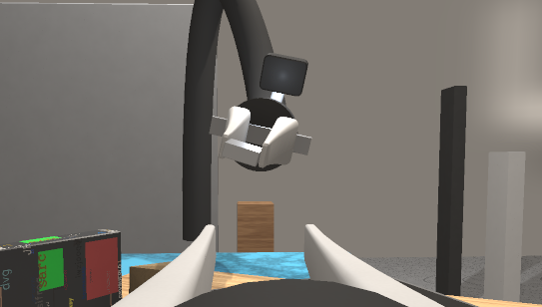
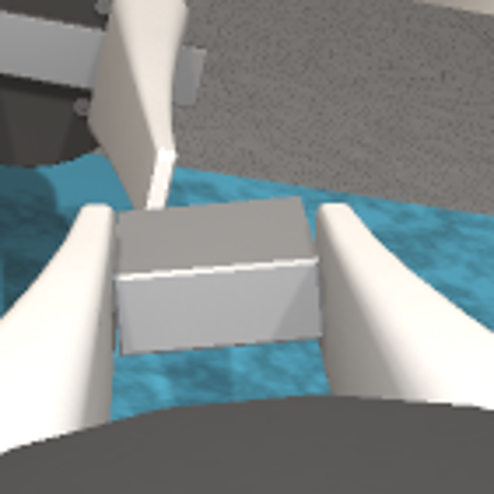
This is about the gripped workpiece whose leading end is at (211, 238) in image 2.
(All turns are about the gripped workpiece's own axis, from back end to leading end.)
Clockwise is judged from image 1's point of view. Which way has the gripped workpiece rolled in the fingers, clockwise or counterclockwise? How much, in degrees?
4.7° clockwise
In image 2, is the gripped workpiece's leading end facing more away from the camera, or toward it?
Away
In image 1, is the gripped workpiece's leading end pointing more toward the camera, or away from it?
Toward
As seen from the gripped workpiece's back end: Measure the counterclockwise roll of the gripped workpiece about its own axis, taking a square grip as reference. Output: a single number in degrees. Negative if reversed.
4.7
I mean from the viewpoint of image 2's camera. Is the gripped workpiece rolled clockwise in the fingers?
No
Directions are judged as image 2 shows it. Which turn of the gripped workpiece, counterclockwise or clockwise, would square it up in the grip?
Clockwise
